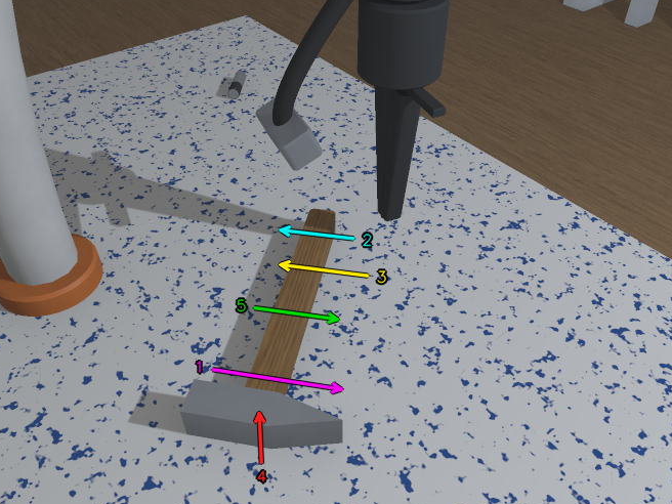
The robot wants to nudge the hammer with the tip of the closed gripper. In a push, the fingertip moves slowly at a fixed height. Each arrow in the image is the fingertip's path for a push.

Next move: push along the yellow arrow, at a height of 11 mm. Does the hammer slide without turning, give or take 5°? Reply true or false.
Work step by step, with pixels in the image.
The push goes from (367, 275) to (280, 264).
In the image, it goes mostly left.
The center of mass is at (256, 400).
The push's line passes above the center of mass.
Pushing left, above the center of mass, turns it counterclockwise.
Answer: false
